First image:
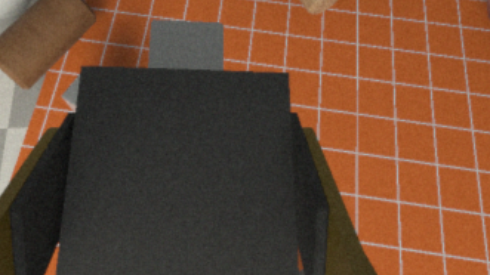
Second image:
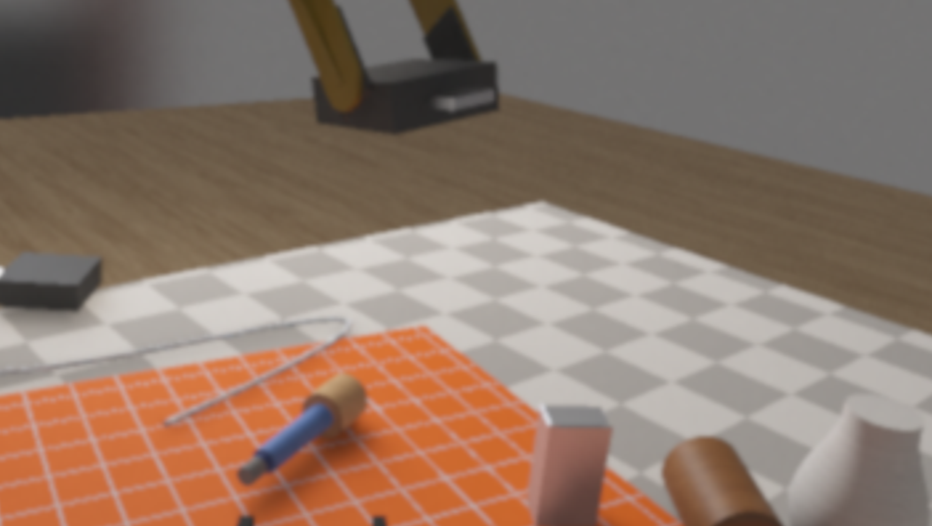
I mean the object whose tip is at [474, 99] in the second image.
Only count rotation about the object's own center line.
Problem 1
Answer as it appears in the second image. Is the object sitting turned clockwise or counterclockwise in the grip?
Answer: counterclockwise
